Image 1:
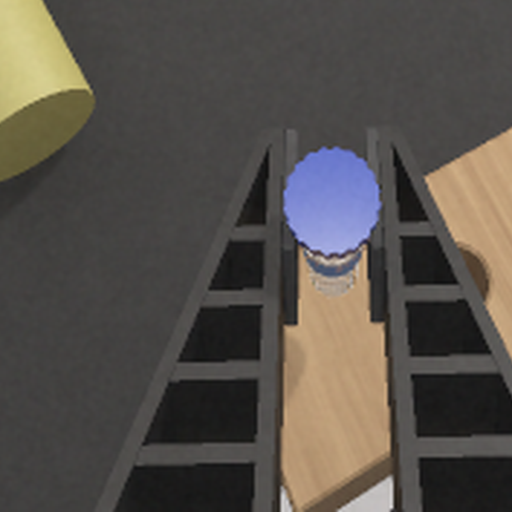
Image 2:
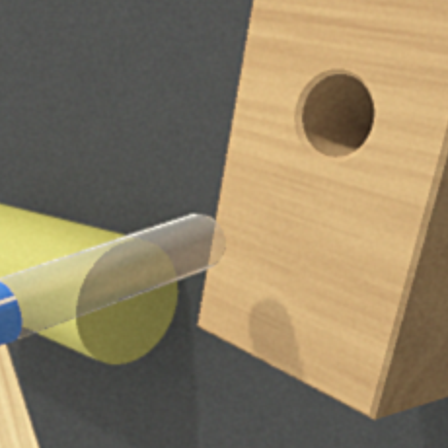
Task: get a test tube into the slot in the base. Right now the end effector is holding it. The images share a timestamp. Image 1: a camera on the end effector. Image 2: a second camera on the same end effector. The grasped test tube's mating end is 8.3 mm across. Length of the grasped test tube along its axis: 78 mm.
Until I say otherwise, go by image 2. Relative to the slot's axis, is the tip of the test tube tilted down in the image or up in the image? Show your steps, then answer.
Tip at (204, 240)
30 mm back along its center line: (50, 294)
If it were straight, that would be at (35, 272)
The difference has a component of 22.7 px down in the image
At about 7.43 px/mm, that's 22.7 / 7.43 = 3.1 mm
Its back end leans asin(3.1 / 30) = 6° that way, so its tip points up in the image
Final answer: up
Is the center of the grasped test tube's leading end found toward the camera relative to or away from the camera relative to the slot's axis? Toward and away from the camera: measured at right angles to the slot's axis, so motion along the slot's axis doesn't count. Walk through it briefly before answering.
Image 2: tip at (204, 240), slot at (333, 116)
Image 1: tip at (333, 269), slot at (457, 281)
Let g be the gap along the axis, d the offset away from image 2's camera, and s the offset downward in image 2
s ≈ 14.1 mm
In image 2 it looks 17.5 mm out along the axis: 0.63 g + 0.77 d - 0.06 s = 17.5
In image 1 it looks -19.1 mm across the axis (right is positive): -0.97 d - 0.25 s = -19.1
Solving: g = 9.5 mm, d = 16.1 mm
Final answer: away
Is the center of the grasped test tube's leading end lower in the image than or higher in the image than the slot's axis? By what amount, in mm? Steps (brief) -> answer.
Tip at (204, 240), slot at (333, 116)
Gap along the axis ≈ 9.4 mm
Pushed straight in, it lands at (252, 230)
Its miss has a component of 99.3 px down in the image
Scale that way ≈ 7.03 px/mm
Offset = 99.3 / 7.03 = 14.1 mm
Final answer: 14.1 mm lower
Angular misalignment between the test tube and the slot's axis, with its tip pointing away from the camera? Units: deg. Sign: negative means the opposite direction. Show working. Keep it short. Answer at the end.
If it were straight, the test tube would be seen about 46° from end-on
It's seen about 42° from end-on
Its back end leans 46 - 42 = 4° toward the camera, so its tip points away from the camera
Final answer: 4
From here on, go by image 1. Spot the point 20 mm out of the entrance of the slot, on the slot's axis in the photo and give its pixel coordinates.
(468, 251)
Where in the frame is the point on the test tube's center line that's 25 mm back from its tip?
(332, 253)
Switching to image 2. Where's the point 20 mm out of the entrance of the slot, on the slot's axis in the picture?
(219, 131)
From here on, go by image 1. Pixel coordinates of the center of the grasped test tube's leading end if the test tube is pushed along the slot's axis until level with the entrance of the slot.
(333, 282)
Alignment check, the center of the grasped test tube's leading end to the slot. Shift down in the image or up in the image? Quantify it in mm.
0.2 mm up
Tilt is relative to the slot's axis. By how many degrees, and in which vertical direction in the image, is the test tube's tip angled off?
7° up
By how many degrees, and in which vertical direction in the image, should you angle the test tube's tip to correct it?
7° down
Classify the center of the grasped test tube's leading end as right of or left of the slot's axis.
left
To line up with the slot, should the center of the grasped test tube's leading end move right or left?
right
